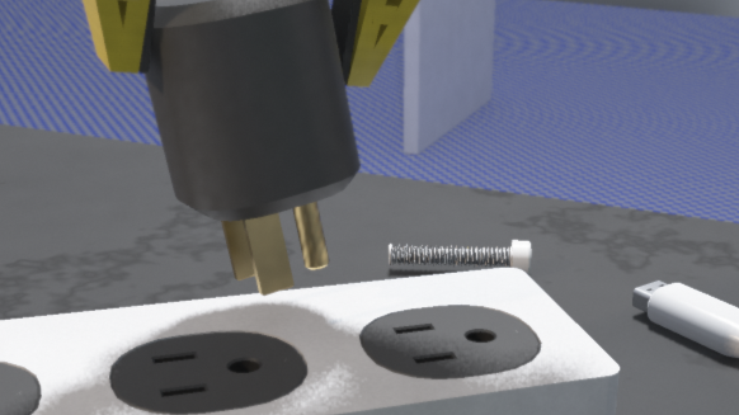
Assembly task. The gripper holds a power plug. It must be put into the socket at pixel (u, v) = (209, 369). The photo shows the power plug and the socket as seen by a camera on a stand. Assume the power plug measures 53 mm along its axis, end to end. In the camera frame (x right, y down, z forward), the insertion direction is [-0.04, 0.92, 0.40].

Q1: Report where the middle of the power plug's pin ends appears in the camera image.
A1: (289, 275)
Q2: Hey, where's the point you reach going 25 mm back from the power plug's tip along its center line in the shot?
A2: (260, 146)
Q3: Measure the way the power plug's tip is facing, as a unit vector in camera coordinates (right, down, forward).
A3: [0.14, 0.92, 0.36]
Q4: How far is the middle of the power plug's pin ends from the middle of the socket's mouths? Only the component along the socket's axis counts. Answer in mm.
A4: 8.2 mm
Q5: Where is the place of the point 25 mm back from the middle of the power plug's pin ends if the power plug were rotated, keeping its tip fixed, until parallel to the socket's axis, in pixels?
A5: (285, 146)
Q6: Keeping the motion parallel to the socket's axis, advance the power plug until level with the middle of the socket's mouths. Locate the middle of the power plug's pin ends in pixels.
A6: (290, 314)
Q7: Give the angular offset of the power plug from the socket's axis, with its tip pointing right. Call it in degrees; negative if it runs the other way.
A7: 10
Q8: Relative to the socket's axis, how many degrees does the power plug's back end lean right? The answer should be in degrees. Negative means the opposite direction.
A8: -10
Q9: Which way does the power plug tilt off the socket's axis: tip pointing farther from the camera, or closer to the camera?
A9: closer
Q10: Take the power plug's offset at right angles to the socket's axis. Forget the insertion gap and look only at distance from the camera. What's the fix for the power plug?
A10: Move it toward the camera.
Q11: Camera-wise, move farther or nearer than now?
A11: Nearer
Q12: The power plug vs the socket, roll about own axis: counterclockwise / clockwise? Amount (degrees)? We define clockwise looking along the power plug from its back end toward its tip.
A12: 12 degrees counterclockwise
